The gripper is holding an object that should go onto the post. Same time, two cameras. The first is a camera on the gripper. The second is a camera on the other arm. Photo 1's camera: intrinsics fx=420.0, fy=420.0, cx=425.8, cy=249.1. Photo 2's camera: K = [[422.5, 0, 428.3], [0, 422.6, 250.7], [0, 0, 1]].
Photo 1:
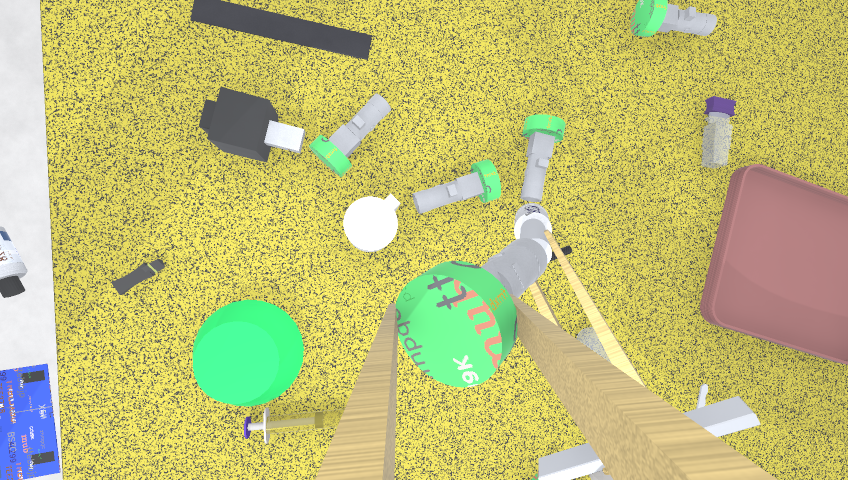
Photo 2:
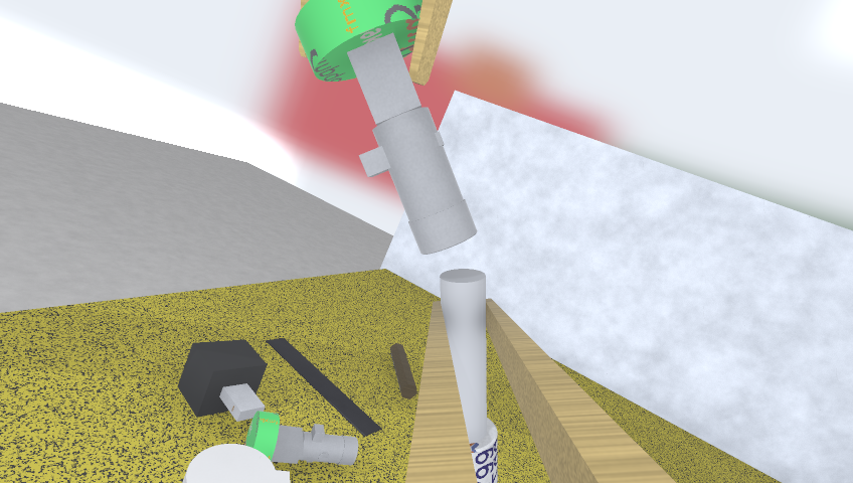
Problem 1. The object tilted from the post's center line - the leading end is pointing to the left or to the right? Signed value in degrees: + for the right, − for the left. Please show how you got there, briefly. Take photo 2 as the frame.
Leading end at [449, 242]
50 mm back along its center line: [385, 82]
If it were straight, that would be at [443, 66]
The difference has a component of 59.5 px to the left
At about 3.54 px/mm, that's 59.5 / 3.54 = 16.8 mm
Its back end leans asin(16.8 / 50) = 20° that way, so its leading end points to the right
So: 20
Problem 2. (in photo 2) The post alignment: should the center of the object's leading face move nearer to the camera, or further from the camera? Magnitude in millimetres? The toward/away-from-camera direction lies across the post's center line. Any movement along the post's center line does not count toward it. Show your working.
Photo 2: leading end at [449, 242], post at [462, 275]
Photo 1: leading end at [526, 258], post at [535, 253]
Let g be the gap along the axis, d the offset away from photo 2's camera, and s the offset to the right in photo 2
s ≈ -3.8 mm
In photo 2 it looks 10.0 mm out along the axis: 0.95 g + 0.31 d = 10.0
In photo 1 it looks 1.7 mm out along the axis: 0.24 g - 0.94 d - 0.25 s = 1.7
Solving: g = 10.0 mm, d = 1.7 mm
So: Nearer, 1.7 mm
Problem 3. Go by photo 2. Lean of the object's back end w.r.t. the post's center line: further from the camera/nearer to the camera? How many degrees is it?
Further, 4°
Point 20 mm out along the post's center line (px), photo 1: [537, 265]
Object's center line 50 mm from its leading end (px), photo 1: [475, 303]
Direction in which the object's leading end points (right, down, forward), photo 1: [0.53, -0.29, 0.80]
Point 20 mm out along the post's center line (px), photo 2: [461, 210]
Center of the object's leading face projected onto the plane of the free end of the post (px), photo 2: [450, 273]
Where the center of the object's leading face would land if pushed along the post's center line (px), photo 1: [526, 253]
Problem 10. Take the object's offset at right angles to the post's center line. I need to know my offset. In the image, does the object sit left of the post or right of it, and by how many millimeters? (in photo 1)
Left of it, 4.2 mm
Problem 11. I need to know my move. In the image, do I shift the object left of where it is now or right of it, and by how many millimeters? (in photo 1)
Right of it, 4.2 mm
